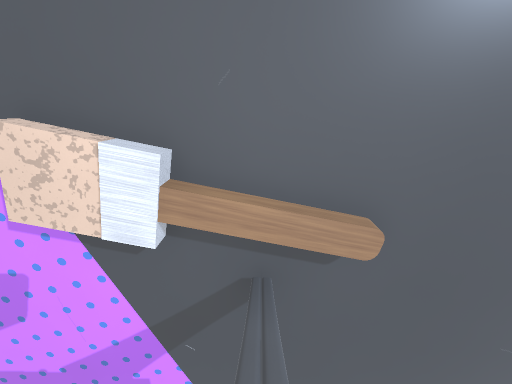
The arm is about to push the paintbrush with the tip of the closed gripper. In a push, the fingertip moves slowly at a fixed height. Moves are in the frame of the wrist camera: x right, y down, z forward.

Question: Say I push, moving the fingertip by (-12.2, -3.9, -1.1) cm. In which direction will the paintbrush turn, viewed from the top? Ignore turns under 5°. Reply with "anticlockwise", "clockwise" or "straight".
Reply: straight
